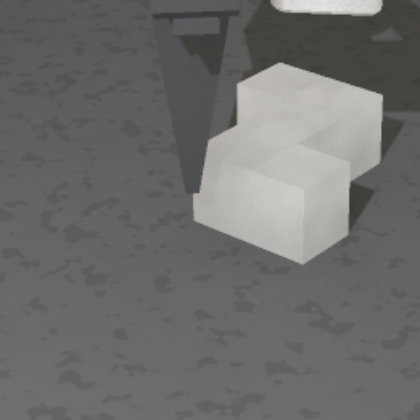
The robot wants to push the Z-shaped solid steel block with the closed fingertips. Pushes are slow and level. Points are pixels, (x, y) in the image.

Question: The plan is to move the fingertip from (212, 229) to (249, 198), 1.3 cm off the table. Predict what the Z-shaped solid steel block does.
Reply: It slides along with almost no turn.
